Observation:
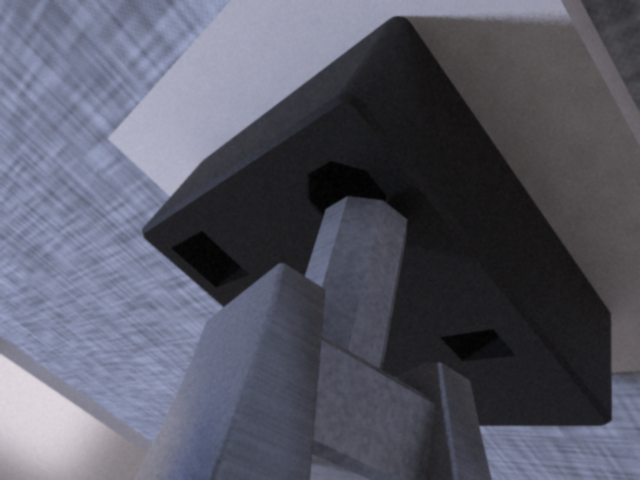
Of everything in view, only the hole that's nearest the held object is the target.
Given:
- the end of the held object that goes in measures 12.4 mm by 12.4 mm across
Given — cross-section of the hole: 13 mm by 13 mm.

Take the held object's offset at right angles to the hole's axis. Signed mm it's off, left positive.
-4.8 mm
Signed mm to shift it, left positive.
4.8 mm
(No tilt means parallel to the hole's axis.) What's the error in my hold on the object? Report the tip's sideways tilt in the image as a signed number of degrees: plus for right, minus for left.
-8.8°
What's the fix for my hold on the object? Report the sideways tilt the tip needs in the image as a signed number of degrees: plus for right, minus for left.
8.8°
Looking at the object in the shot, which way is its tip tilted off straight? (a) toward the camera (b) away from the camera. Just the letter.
a
